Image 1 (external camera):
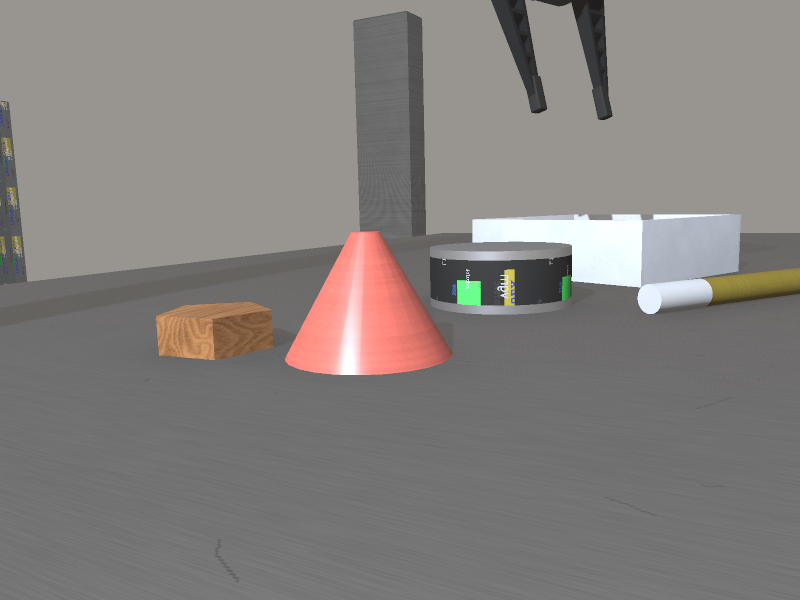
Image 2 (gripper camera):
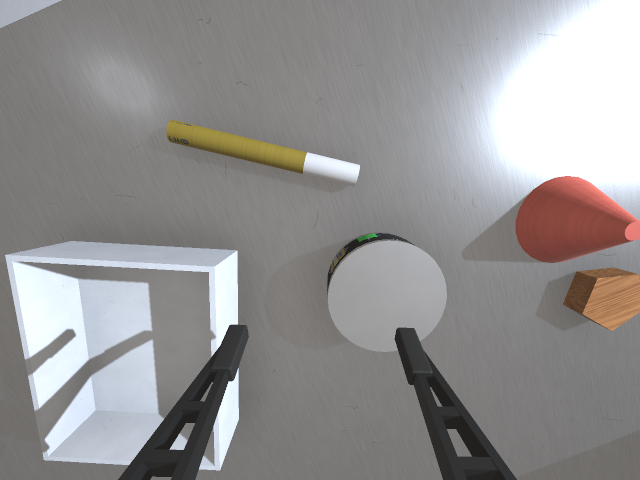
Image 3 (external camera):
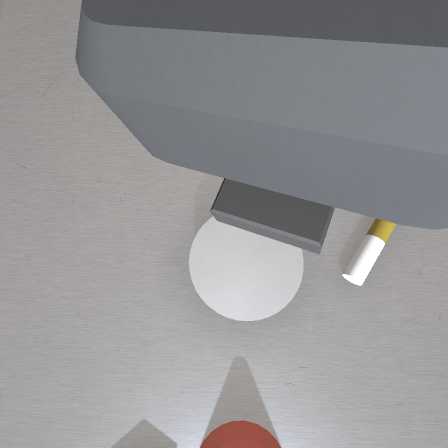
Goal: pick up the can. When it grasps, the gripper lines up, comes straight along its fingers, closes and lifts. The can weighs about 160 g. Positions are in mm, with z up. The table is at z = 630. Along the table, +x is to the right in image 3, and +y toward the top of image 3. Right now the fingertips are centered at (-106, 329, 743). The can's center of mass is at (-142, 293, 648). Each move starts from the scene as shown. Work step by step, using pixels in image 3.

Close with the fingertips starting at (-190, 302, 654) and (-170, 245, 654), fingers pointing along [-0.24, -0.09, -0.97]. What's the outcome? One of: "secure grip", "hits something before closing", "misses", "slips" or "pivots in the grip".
Open fingertips: (183, 251) and (208, 326)
Their height above the table: 24 mm
Way in: clear.
The fingers overlap it by 12 mm from their tips.
They meet a corner or a slope.
That's too steep for friction to hold.
Answer: slips

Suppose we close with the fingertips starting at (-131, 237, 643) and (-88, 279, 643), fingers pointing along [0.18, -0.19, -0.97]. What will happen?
Open fingertips: (259, 337) and (311, 281)
Their height above the table: 13 mm
Way in: clear.
The fingers overlap it by 24 mm from their tips.
They meet a corner or a slope.
That's too steep for friction to hold.
Answer: It slips out as the fingers close.
